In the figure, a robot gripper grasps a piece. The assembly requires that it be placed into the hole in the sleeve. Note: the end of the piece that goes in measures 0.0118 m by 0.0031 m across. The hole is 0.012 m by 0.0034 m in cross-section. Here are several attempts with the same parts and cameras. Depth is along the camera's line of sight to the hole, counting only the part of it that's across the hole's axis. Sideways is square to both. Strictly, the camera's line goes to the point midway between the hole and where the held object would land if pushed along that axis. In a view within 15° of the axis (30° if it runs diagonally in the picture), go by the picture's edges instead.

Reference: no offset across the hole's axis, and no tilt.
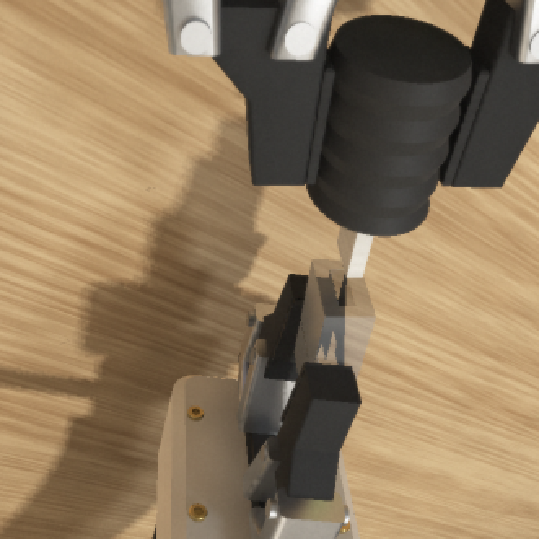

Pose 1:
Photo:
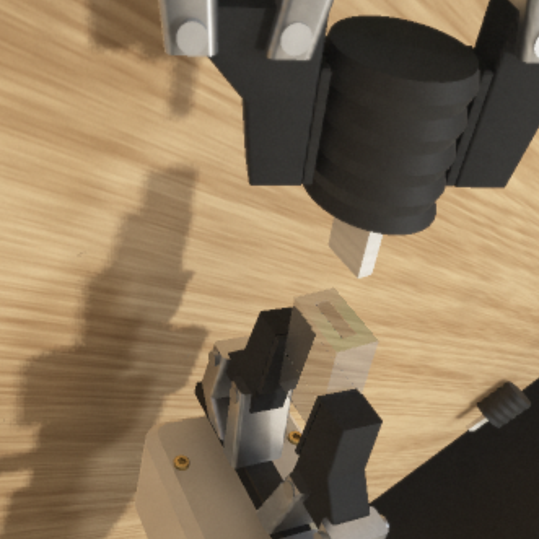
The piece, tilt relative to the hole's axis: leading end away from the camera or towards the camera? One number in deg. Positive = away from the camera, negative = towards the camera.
0.0

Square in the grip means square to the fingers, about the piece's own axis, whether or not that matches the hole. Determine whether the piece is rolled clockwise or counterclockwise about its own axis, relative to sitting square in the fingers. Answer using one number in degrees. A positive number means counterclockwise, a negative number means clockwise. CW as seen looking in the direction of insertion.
21.2

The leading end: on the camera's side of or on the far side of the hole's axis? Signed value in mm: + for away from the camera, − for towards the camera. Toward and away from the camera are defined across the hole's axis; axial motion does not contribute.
0.1

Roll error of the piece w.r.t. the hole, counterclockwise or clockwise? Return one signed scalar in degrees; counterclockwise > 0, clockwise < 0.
0.3

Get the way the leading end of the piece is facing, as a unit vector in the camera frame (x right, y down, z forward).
[-0.01, 0.68, 0.73]

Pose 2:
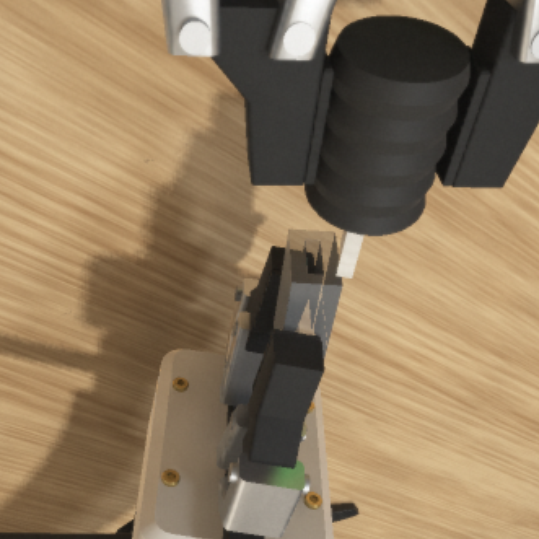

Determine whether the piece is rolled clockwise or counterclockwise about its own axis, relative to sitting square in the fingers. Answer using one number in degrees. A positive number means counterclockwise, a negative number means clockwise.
-13.9

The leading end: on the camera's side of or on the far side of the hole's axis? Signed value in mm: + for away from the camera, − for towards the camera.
-4.3

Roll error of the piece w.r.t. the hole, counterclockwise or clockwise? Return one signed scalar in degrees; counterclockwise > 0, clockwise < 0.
-9.3

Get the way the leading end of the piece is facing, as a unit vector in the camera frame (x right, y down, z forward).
[-0.03, 0.68, 0.73]

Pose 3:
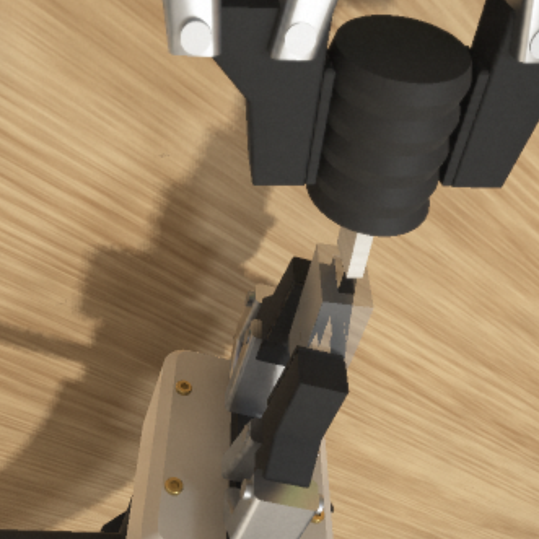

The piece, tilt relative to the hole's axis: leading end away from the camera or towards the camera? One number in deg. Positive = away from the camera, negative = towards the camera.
-0.1

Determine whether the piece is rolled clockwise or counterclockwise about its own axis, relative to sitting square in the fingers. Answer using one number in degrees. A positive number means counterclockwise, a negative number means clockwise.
0.0

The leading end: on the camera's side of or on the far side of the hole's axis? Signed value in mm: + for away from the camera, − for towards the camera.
-0.1

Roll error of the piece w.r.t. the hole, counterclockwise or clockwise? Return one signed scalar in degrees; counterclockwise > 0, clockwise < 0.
4.7

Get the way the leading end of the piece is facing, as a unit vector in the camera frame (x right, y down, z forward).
[-0.01, 0.68, 0.73]

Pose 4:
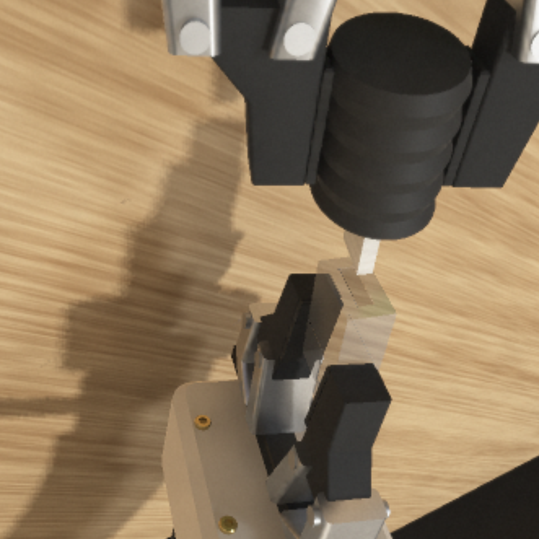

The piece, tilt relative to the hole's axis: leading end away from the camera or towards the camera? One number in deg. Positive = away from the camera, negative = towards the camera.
2.5

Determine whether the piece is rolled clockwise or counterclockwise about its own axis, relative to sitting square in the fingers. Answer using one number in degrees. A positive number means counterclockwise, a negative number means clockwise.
4.4

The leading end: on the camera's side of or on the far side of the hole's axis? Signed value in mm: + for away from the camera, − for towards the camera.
2.3

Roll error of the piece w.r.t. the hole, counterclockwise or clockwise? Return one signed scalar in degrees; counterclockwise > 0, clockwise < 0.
-5.5

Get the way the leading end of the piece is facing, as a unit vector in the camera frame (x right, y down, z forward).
[0.05, 0.63, 0.78]

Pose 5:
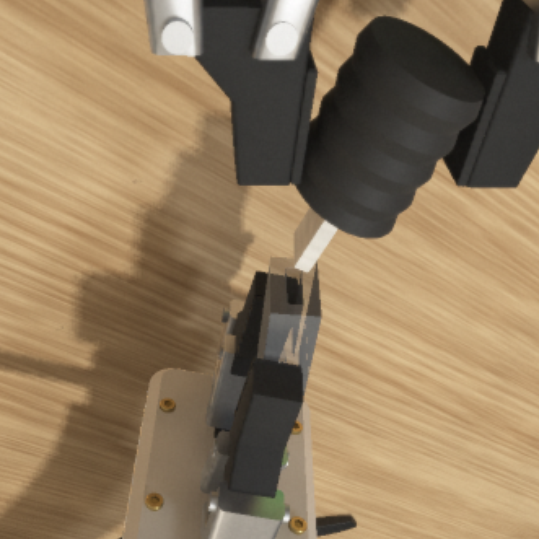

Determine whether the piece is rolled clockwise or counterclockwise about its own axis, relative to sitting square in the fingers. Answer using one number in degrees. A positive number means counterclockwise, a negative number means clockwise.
-7.1

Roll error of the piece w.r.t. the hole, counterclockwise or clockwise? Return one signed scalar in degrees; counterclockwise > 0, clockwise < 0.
-1.4

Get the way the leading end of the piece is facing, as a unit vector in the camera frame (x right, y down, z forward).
[-0.36, 0.62, 0.70]

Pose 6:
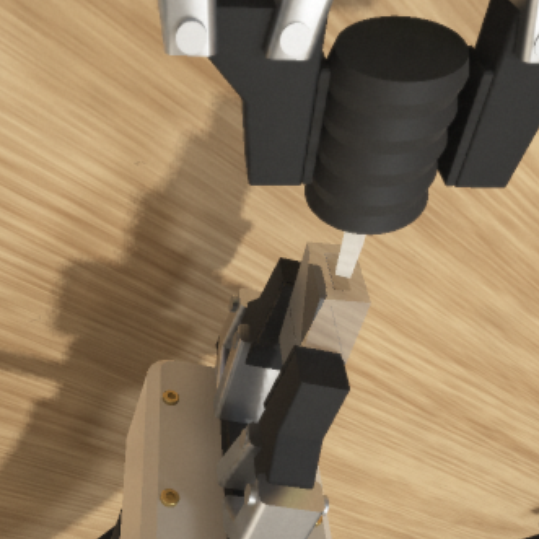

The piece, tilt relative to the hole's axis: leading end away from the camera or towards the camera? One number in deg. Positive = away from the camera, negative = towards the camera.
2.0

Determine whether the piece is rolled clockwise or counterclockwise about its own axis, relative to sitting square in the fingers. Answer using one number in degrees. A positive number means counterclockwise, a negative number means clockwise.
-22.8

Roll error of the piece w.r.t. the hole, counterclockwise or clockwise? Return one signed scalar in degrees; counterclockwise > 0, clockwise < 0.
-22.8

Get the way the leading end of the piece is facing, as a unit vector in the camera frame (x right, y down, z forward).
[-0.01, 0.68, 0.73]

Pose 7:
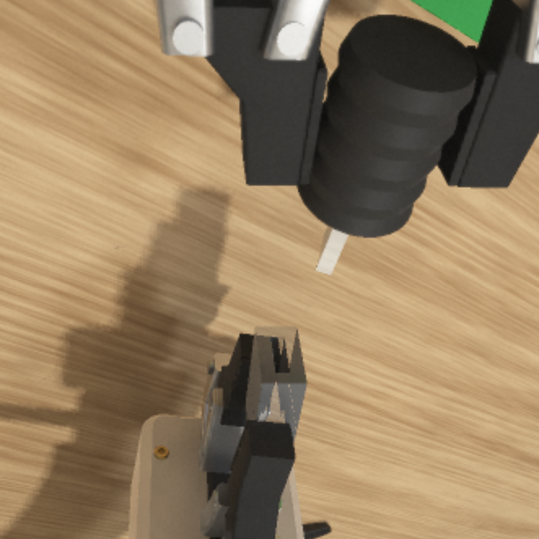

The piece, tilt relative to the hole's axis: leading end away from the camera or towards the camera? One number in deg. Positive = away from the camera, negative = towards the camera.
0.8

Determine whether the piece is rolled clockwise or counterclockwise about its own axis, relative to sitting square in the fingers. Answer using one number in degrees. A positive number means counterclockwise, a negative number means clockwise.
-15.9

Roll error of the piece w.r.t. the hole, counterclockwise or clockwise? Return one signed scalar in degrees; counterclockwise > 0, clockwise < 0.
-15.7

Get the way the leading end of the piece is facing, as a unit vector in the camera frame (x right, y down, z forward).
[-0.16, 0.64, 0.76]
